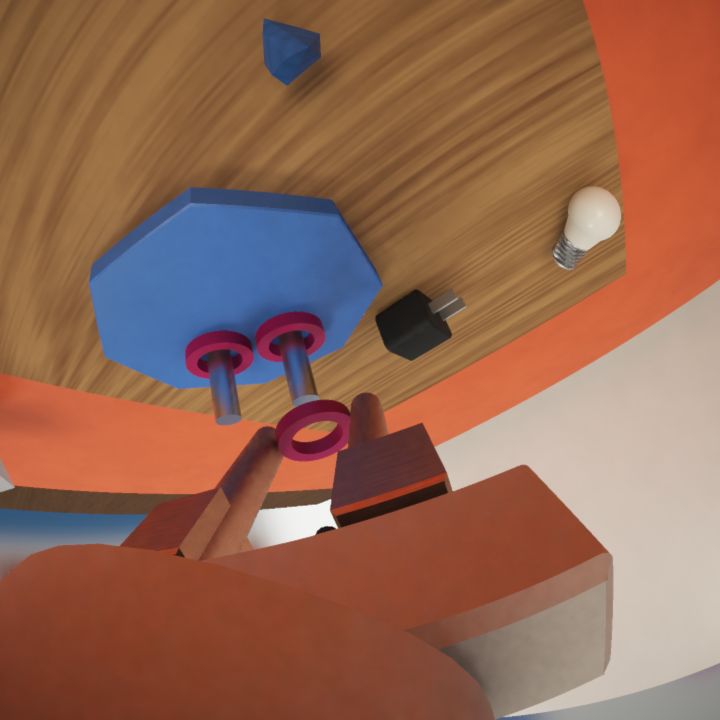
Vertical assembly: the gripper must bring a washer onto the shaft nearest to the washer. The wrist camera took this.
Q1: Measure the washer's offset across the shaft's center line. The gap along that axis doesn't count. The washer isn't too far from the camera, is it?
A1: No, it isn't.

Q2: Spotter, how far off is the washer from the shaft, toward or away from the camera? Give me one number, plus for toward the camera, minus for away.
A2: +2.3 mm

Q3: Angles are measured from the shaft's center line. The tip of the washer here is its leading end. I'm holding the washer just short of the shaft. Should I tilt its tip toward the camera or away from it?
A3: Toward the camera.

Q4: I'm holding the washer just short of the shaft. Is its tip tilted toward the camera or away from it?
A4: Away from the camera.

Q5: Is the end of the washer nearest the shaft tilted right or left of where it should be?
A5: left
